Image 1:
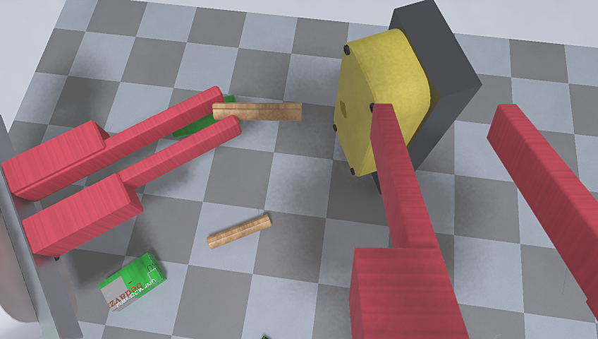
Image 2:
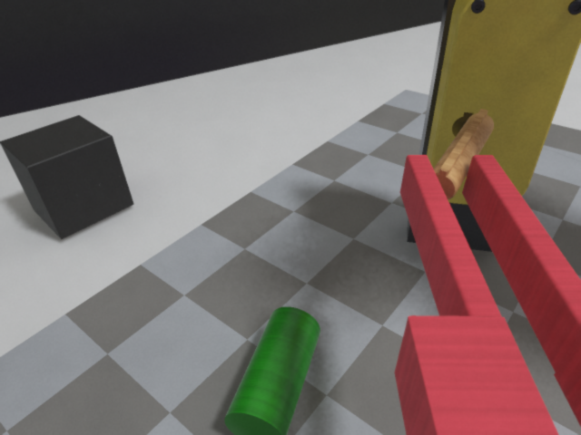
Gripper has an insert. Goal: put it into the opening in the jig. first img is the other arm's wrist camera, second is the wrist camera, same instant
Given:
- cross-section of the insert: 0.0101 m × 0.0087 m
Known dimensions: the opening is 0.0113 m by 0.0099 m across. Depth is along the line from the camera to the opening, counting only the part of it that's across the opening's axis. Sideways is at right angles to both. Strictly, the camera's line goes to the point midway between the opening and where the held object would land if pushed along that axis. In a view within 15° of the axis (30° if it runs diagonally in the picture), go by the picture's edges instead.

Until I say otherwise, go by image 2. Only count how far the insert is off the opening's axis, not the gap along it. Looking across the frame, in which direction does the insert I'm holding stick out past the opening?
To the right.
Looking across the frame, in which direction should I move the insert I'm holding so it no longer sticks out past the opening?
To the left.
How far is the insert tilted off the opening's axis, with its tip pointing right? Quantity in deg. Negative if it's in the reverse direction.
+18
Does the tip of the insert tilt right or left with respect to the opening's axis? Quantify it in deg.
right, 18°
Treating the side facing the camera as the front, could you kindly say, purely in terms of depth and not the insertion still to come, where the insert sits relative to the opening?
In front of it
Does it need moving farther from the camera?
Yes.
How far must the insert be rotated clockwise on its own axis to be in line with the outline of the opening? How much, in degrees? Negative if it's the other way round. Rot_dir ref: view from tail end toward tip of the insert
-2
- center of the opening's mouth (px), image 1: (343, 109)
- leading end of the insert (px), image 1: (301, 111)
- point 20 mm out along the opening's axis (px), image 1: (307, 120)
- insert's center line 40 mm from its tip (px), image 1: (220, 111)
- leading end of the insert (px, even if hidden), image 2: (480, 125)
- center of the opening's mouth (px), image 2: (465, 127)
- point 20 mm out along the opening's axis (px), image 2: (469, 152)
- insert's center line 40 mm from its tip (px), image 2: (443, 182)
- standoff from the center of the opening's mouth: 22.9 mm
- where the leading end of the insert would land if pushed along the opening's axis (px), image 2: (473, 98)
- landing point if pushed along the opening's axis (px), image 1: (345, 98)
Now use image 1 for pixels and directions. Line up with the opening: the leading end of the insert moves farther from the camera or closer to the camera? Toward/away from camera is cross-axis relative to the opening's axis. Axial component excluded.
farther
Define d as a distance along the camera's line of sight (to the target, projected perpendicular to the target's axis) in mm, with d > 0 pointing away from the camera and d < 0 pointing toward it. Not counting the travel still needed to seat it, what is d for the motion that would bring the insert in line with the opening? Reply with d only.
11.1
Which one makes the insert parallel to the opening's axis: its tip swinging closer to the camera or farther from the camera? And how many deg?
farther, 9°
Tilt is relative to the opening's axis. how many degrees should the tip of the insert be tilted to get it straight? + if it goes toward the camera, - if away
-9°
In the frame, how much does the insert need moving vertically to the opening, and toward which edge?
4.9 mm, toward the bottom edge
